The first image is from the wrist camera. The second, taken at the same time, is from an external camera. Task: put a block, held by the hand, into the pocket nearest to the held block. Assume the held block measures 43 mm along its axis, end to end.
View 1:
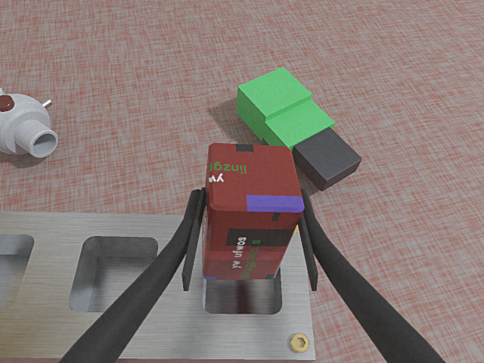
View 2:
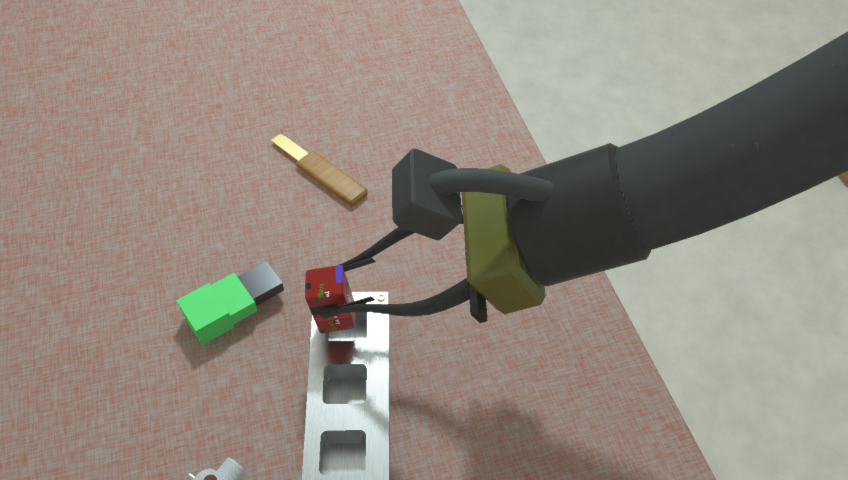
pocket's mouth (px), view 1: (242, 274)
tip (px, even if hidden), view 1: (237, 248)
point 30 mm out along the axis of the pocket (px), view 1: (246, 244)
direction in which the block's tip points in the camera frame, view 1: [-0.13, 0.66, 0.74]
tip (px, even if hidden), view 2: (337, 316)
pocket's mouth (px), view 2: (346, 322)
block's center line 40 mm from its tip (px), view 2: (324, 283)
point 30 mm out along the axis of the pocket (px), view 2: (343, 301)
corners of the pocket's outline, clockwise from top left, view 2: (326, 305), (367, 304), (367, 339), (325, 340)
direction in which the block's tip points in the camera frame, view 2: [0.14, 0.65, 0.74]
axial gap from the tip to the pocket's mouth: 12.8 mm
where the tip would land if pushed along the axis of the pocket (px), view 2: (338, 325)
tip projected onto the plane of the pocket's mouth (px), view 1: (235, 260)
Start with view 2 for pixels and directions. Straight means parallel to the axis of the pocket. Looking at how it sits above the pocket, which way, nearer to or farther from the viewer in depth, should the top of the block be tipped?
Toward the viewer
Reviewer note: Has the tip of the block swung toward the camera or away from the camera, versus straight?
The tip has swung 6.1° toward the camera.
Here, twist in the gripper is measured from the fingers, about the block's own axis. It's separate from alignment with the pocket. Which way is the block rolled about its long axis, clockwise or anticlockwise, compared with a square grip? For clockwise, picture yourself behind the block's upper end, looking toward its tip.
anticlockwise
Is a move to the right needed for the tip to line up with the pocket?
yes
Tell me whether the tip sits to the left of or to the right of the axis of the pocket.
left
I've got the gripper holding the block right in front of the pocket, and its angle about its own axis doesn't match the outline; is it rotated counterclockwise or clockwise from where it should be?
It's rotated 3.4° counterclockwise from where it should be.
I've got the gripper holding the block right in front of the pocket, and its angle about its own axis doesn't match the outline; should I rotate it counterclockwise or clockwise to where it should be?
Rotate it 3.4° clockwise.
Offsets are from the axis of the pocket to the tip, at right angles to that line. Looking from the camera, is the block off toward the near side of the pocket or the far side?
Near side
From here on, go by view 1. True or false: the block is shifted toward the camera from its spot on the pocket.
False
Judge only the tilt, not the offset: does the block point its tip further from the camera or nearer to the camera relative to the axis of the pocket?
nearer
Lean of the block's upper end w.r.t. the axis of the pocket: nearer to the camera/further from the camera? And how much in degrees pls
further, 9.1°
